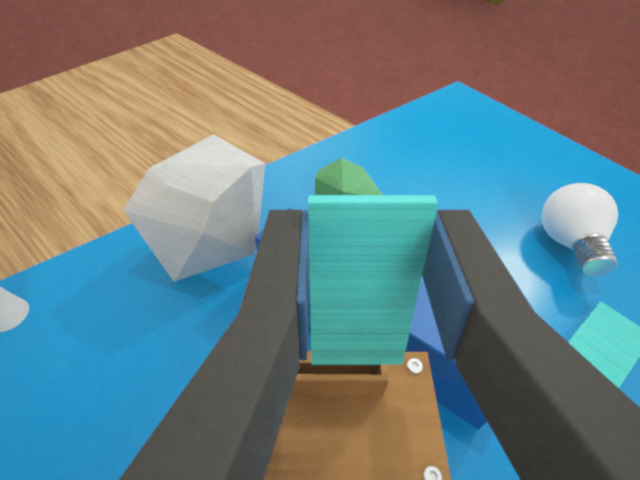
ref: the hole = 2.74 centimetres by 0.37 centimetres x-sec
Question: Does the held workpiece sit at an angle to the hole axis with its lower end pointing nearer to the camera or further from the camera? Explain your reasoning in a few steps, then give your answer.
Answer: If it were straight, the held workpiece would be seen about 25° from end-on
It's seen about 35° from end-on
Its top leans 35 - 25 = 10° further from the camera, so its lower end points nearer to the camera
=> nearer

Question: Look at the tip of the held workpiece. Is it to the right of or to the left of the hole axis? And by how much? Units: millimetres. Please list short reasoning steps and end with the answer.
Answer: Lower end at [356, 360], hole at [337, 368]
Gap along the axis ≈ 7.4 mm
Pushed straight in, it lands at [354, 370]
Its miss has a component of 17.5 px to the right
Scale that way ≈ 3.25 px/mm
Offset = 17.5 / 3.25 = 5.4 mm
=> right, 5.4 mm

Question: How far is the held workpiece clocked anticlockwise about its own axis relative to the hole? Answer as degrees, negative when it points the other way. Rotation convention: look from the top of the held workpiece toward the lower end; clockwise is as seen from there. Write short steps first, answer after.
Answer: Across its lower end, its midline runs from [311, 360] to [401, 360]
Matched to the hole, that would run from [311, 360] to [401, 360]
So it's rolled about 0°
=> 0

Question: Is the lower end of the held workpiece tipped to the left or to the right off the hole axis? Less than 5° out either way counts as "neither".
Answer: neither
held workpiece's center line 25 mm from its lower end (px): [362, 302]
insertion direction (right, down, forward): [-0.02, 0.65, 0.76]
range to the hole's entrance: 12.9 cm
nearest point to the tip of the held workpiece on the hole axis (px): [338, 358]
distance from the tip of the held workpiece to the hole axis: 5.4 mm
